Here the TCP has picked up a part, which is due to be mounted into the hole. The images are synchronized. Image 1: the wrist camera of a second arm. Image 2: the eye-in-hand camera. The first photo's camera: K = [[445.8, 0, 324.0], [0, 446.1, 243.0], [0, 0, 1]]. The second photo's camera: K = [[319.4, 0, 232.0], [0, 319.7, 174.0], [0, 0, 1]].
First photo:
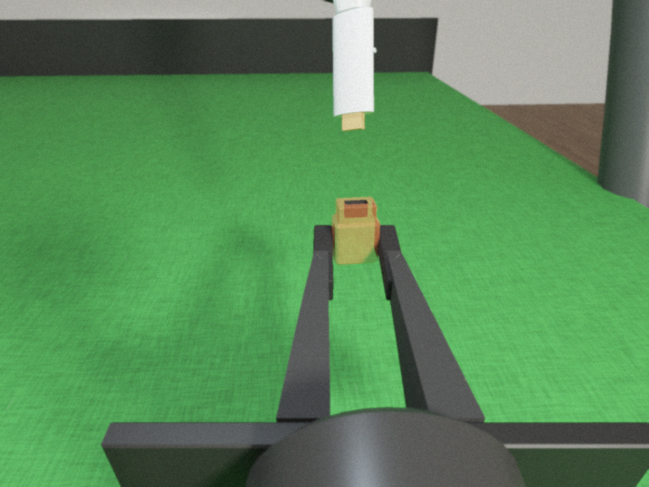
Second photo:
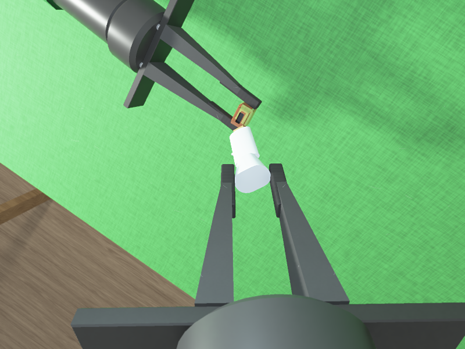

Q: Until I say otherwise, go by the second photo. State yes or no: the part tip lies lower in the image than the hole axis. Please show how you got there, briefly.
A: Tip at (239, 129), hole at (239, 118)
Gap along the axis ≈ 25.6 mm
Pushed straight in, it lands at (247, 121)
Its miss has a component of 3.3 px toward the bottom of the picture
Scale that way ≈ 1.3 px/mm
Offset = 3.3 / 1.3 = 2.5 mm
Answer: yes
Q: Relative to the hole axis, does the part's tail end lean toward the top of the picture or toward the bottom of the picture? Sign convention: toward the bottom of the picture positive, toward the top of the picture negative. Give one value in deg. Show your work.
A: Tip at (239, 129)
50 mm back along its center line: (249, 169)
If it were straight, that would be at (216, 149)
The difference has a component of 19.6 px toward the bottom of the picture
At about 1.7 px/mm, that's 19.6 / 1.7 = 11.5 mm
Its tail end leans asin(11.5 / 50) = 13° that way, so its tip points toward the top of the picture
Answer: 13
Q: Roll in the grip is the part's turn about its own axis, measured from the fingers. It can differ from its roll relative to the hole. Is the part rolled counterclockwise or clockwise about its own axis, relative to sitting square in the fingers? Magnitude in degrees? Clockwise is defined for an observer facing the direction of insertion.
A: counterclockwise, 28°
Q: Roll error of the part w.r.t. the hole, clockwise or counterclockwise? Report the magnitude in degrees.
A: clockwise, 36°
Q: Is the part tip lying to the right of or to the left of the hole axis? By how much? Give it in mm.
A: right, 6.1 mm
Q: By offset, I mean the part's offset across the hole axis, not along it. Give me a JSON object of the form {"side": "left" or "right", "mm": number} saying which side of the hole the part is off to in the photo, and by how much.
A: {"side": "right", "mm": 6.1}
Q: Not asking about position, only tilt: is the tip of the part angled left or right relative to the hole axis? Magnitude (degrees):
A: left, 21°
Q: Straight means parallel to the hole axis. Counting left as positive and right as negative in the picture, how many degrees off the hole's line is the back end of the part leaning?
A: -21°
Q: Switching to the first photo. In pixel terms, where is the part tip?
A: (353, 129)
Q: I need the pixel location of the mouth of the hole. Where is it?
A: (356, 202)
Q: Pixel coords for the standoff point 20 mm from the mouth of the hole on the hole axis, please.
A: (357, 150)
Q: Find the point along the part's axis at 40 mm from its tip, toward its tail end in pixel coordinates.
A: (352, 16)
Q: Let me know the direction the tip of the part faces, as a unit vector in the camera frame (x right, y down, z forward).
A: [0.01, 1.00, 0.05]
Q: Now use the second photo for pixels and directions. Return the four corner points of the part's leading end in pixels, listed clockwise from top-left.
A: (233, 130), (242, 125), (244, 128), (235, 133)
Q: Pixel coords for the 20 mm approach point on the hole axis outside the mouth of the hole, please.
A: (232, 123)
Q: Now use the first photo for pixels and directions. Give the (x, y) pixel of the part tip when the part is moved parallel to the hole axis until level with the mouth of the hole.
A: (351, 195)
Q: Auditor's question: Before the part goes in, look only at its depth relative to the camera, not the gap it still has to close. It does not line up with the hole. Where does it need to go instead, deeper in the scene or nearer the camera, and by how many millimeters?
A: Nearer the camera, 6.4 mm
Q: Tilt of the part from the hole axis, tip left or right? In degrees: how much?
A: right, 2°
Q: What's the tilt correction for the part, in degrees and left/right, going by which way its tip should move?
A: 2° left
